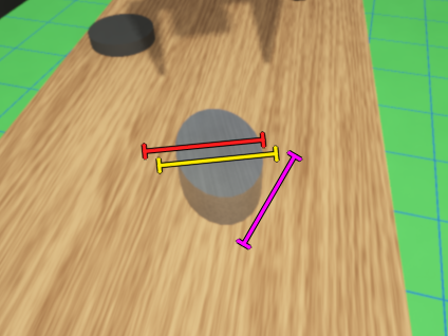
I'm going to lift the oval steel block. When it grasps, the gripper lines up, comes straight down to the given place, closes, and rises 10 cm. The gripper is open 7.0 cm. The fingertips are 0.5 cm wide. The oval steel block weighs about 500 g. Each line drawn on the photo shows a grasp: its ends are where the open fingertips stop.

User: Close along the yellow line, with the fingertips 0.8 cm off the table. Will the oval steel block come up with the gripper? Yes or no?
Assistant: Yes
